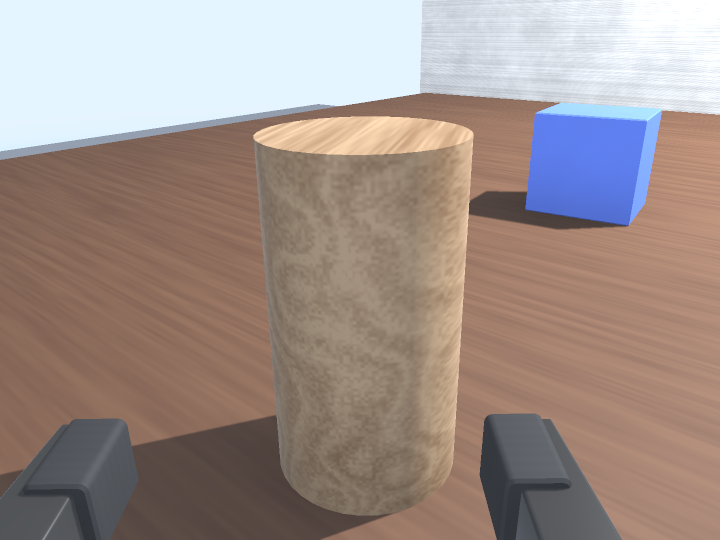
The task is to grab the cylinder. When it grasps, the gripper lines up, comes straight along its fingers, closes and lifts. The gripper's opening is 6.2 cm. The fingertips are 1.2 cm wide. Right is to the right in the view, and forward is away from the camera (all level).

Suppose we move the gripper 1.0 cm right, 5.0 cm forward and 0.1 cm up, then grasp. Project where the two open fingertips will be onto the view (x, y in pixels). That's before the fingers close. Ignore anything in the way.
[242, 315] and [484, 312]

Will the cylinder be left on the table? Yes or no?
No
